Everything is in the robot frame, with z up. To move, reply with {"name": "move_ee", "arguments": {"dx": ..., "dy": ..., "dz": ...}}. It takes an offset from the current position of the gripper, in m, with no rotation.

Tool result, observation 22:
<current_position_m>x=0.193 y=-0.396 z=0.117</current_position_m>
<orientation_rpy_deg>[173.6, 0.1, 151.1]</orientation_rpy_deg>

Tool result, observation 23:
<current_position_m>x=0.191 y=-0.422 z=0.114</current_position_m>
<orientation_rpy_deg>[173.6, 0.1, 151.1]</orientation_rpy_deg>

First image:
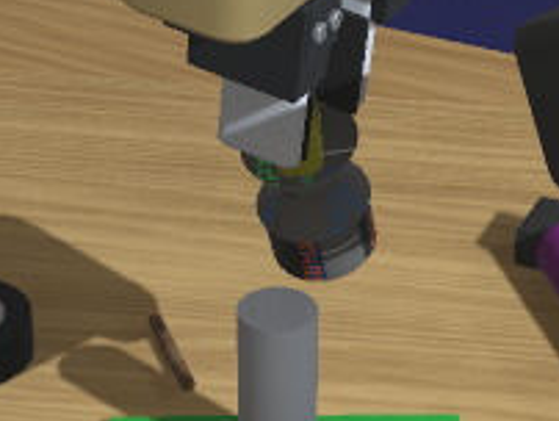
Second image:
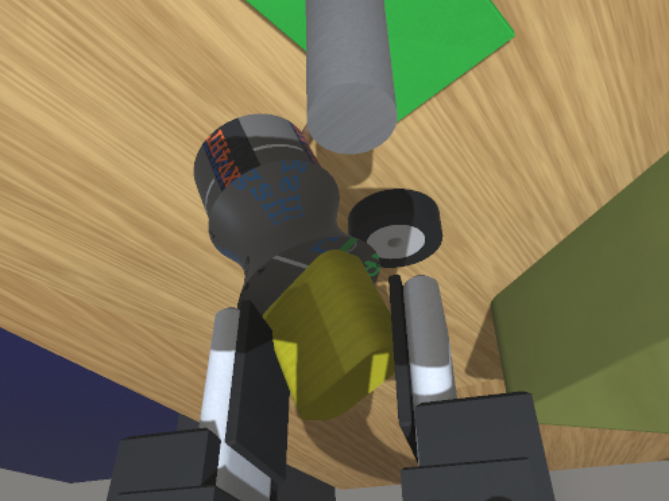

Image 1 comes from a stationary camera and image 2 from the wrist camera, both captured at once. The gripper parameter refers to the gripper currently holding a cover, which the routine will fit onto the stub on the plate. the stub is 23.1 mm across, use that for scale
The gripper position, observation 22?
x=0.193 y=-0.396 z=0.117

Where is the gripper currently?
x=0.191 y=-0.422 z=0.114

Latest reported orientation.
[173.6, 0.1, 151.1]

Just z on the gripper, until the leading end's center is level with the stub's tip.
{"name": "move_ee", "arguments": {"dx": 0.000, "dy": 0.000, "dz": -0.008}}
